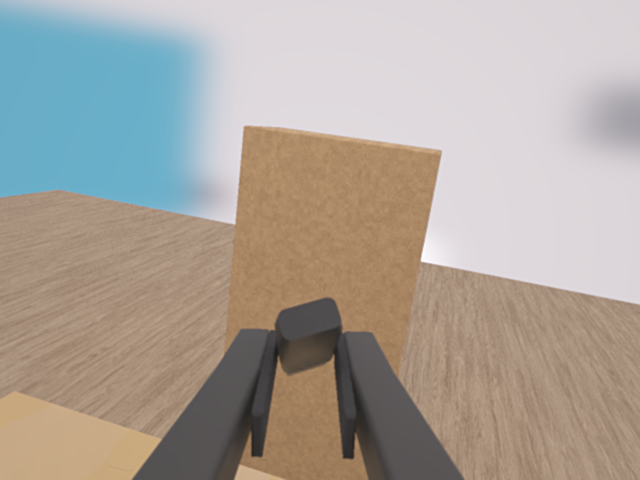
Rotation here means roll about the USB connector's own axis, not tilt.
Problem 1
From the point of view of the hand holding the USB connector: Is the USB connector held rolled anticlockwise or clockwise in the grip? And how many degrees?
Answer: 18.6° anticlockwise

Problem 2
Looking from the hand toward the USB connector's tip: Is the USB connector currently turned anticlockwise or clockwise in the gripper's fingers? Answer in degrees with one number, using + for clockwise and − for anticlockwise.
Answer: -18.6

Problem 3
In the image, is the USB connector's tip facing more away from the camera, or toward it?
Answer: away
